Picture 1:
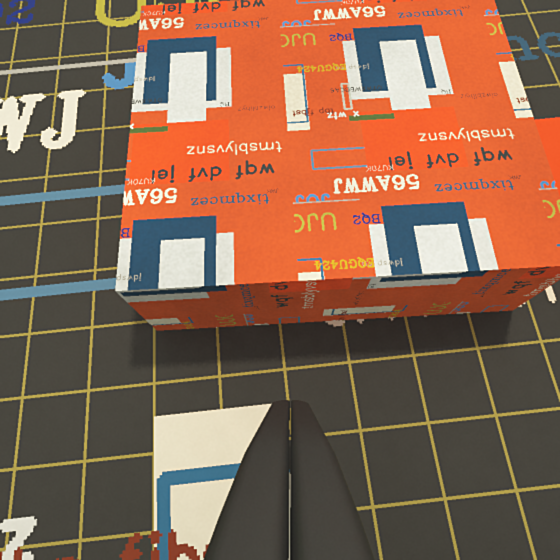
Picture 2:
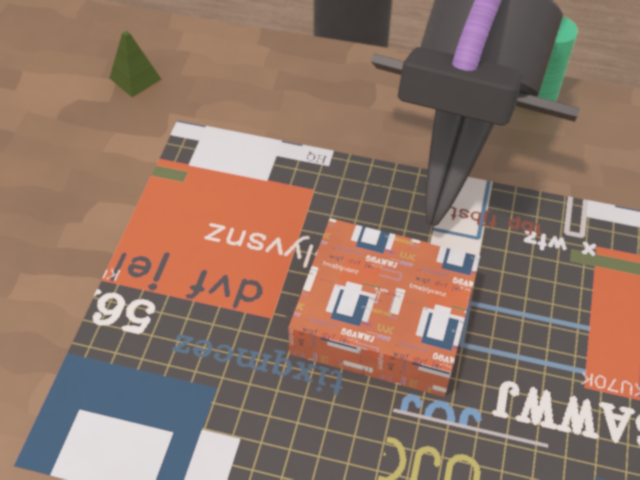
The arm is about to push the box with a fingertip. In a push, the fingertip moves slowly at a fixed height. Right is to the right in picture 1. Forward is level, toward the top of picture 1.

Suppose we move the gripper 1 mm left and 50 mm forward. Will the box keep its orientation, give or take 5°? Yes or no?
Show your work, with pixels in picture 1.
The push goes from [290, 409] to [283, 204].
In picture 1, it goes mostly up.
The center of mass is at [325, 156]. Projected to the push's height, it's at [325, 150].
The push's line passes left of the center of mass.
Pushing up, left of the center of mass, turns it clockwise.
Answer: No
